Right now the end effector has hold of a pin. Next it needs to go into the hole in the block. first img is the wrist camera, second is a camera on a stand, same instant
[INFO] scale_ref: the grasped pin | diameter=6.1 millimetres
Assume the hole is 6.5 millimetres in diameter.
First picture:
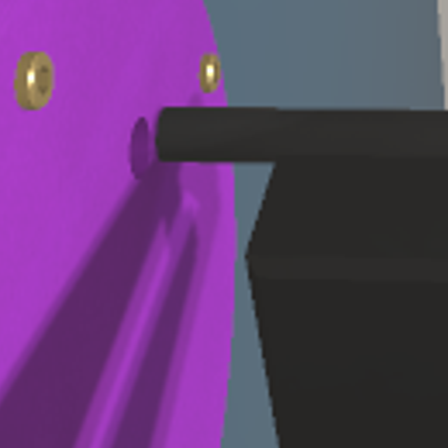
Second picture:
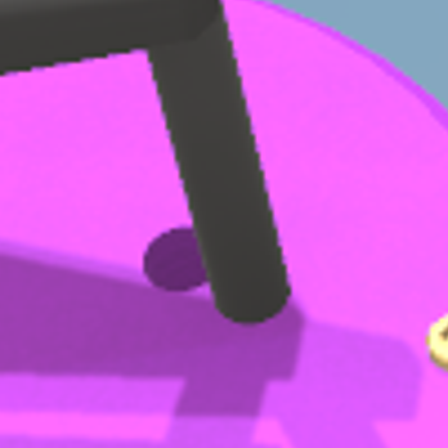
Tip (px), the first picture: (163, 134)
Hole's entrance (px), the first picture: (140, 148)
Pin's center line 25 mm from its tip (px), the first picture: (388, 137)
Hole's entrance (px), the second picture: (183, 258)
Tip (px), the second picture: (251, 292)
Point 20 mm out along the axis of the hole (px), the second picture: (137, 101)
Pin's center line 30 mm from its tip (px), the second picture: (193, 62)
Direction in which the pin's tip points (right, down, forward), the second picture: [0.01, 0.59, 0.81]
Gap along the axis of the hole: 0.0003 m
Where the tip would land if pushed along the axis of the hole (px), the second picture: (252, 294)
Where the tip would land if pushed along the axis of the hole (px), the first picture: (161, 134)

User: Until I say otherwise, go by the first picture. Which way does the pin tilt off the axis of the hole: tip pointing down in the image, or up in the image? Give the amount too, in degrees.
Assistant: Up, 1°

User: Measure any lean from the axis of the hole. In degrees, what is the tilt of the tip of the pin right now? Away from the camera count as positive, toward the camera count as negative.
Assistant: -2°

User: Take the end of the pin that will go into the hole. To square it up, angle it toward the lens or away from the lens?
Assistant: Away from the lens

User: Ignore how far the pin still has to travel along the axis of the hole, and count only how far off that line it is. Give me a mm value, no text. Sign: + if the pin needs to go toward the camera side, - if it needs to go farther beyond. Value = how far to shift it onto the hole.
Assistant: 6.8

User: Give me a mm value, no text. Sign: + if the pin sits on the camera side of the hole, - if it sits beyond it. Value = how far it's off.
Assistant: -6.8

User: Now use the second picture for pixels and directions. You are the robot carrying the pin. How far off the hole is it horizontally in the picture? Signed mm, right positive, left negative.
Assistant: +4.5 mm

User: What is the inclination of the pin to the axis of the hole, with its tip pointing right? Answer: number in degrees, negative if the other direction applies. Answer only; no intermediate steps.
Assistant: 0
